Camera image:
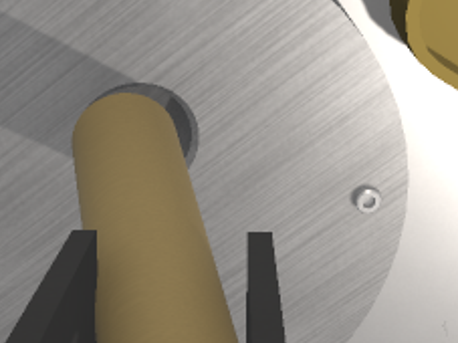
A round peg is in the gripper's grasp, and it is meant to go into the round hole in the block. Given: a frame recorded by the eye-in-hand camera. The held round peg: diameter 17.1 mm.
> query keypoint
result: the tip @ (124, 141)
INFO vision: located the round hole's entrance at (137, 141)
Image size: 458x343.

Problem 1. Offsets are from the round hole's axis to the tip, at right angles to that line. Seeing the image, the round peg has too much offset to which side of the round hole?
The left
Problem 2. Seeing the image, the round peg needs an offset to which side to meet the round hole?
The right
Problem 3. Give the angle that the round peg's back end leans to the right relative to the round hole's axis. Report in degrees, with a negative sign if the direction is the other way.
0.0
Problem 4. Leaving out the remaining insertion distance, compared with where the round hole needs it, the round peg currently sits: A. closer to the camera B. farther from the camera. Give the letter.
A
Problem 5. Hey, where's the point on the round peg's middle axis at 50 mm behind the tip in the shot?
(162, 323)
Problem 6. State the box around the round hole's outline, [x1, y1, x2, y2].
[81, 89, 192, 190]
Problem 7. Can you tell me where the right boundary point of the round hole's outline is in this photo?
(191, 129)
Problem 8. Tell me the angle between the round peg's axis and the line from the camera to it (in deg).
27.6 degrees
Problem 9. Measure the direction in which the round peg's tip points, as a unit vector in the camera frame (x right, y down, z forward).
[-0.16, -0.59, 0.79]
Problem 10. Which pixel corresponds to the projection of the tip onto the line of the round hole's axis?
(140, 154)
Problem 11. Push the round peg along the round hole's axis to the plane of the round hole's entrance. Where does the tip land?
(121, 128)
